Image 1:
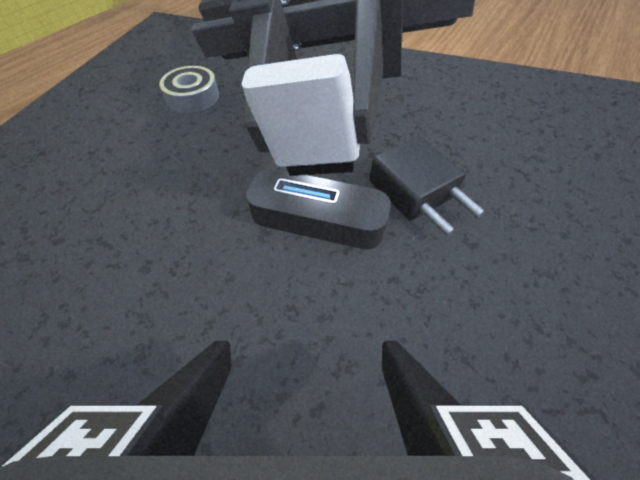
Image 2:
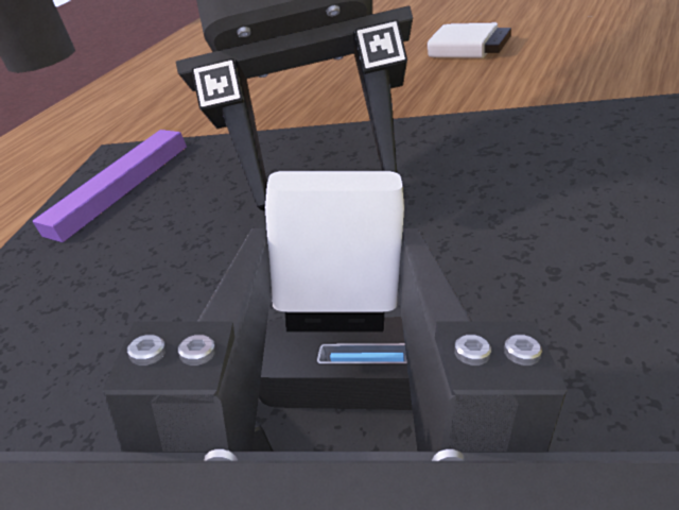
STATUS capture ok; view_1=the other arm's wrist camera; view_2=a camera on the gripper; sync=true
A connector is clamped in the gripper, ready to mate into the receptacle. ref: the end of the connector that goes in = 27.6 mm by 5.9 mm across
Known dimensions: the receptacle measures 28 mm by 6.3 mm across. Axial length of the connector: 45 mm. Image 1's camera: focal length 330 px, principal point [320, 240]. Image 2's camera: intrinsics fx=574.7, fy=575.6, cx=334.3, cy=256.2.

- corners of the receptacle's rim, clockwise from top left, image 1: [279, 179], [337, 191], [334, 201], [275, 189]
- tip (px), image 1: [321, 169]
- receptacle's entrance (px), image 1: [306, 190]
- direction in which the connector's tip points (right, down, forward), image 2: [0.00, 0.84, 0.54]
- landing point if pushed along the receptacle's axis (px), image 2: [343, 357]

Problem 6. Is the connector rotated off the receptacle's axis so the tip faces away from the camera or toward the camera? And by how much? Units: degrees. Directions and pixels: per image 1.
away, 4.6 deg
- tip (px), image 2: [334, 326]

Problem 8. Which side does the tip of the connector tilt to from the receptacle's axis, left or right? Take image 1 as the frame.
right

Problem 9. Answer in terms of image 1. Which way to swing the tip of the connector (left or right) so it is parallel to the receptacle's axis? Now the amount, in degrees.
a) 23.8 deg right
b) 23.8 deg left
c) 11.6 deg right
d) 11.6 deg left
d
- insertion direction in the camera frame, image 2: [0.19, 0.76, 0.62]
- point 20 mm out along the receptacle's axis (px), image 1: [304, 156]
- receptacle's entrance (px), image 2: [365, 353]

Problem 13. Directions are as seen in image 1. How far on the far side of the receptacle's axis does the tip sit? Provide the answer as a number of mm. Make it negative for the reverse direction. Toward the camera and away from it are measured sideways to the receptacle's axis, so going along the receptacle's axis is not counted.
-0.7

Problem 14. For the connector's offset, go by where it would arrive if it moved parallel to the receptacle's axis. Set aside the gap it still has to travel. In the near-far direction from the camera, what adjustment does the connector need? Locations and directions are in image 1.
Move it farther from the camera.

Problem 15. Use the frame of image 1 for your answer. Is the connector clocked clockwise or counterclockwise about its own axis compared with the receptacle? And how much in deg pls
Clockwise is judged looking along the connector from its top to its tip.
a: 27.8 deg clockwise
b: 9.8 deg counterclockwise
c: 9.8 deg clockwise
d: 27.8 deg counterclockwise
b
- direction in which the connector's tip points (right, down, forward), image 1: [0.20, 0.48, 0.85]
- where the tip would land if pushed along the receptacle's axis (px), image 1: [321, 191]
